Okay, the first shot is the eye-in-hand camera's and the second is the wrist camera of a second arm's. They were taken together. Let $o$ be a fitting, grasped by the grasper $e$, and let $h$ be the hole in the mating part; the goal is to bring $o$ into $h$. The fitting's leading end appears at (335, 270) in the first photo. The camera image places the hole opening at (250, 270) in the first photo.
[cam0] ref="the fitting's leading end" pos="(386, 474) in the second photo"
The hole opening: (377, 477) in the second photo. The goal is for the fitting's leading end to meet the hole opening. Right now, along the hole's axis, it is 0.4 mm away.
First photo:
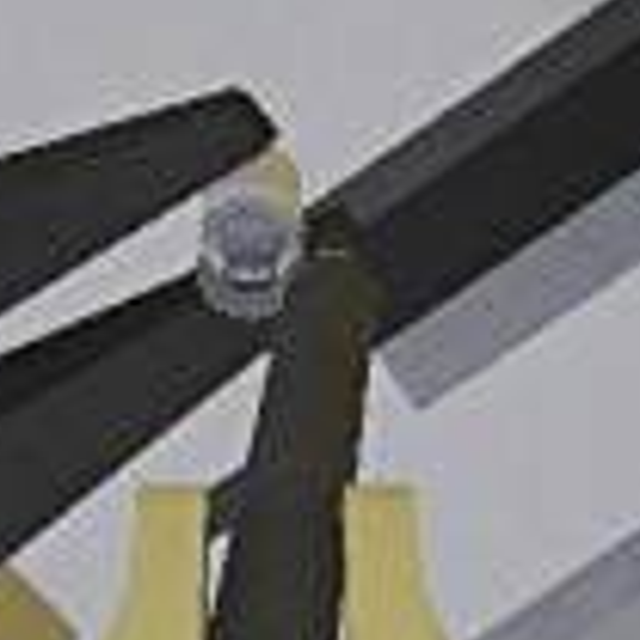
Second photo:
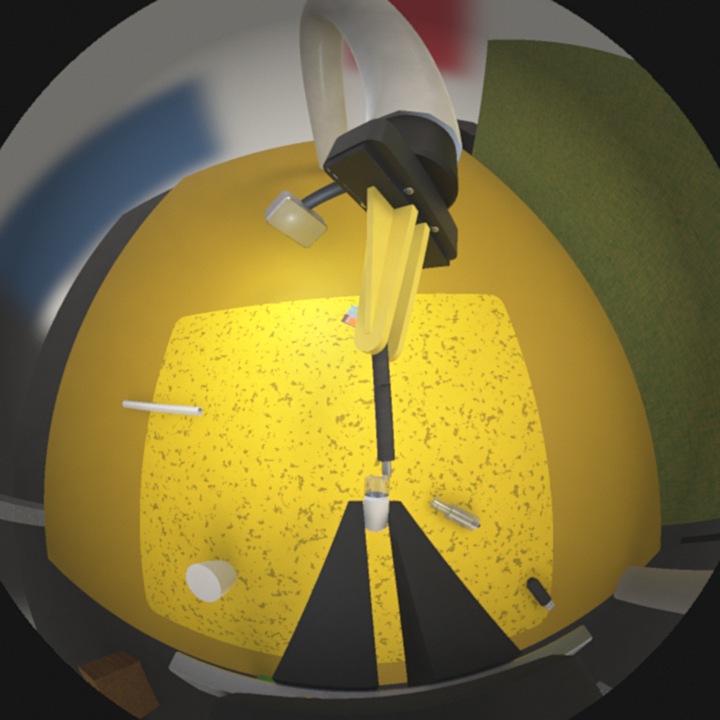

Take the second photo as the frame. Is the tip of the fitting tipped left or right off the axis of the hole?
Right
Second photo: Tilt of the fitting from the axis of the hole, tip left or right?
Right
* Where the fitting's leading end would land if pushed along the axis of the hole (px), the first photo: (335, 268)
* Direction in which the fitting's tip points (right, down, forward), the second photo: [0.05, 0.97, -0.22]
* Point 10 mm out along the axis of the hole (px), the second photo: (378, 454)
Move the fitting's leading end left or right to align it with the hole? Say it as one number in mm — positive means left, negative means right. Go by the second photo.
4.2
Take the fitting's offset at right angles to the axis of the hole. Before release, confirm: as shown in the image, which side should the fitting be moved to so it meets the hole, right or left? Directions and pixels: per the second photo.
Left
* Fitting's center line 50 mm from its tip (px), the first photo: (295, 505)
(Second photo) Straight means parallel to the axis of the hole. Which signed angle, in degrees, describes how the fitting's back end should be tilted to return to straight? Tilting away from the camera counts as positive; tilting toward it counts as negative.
+3.3°
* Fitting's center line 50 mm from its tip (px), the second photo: (380, 367)
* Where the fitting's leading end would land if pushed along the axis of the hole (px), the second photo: (386, 475)
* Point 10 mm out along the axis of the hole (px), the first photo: (249, 312)
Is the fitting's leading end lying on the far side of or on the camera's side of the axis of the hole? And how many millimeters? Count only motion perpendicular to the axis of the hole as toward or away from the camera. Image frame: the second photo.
Far side, 7.4 mm
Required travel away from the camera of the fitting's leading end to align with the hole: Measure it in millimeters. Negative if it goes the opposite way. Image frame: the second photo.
-7.4
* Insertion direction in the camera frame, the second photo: [-0.04, 0.96, -0.27]
